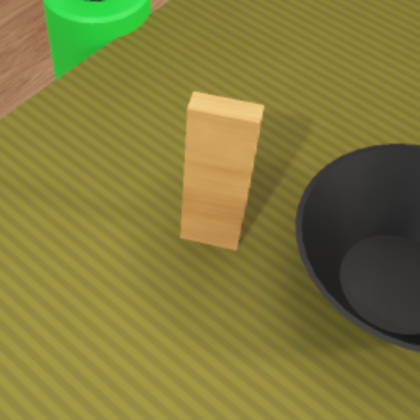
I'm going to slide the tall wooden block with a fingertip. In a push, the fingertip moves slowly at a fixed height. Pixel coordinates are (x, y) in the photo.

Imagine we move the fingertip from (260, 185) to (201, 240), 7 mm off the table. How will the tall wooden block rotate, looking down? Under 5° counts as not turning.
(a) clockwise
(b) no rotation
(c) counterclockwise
a
